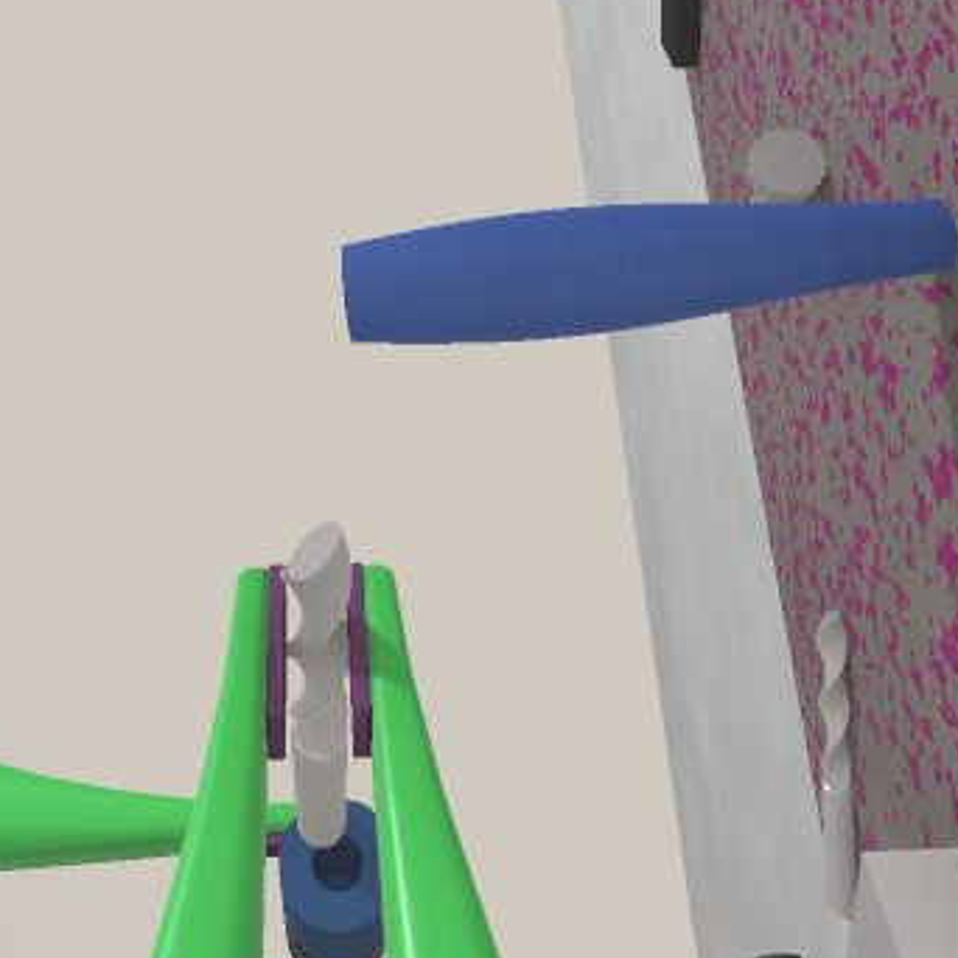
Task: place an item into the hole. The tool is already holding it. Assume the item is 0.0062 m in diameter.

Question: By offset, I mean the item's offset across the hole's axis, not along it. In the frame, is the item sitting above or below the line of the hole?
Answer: Above
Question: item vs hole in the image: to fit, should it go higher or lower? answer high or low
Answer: low
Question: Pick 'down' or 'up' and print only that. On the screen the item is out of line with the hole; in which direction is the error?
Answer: up
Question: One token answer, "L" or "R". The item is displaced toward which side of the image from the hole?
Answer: L
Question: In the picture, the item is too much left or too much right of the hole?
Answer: Too much left
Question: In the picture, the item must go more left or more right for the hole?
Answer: More right
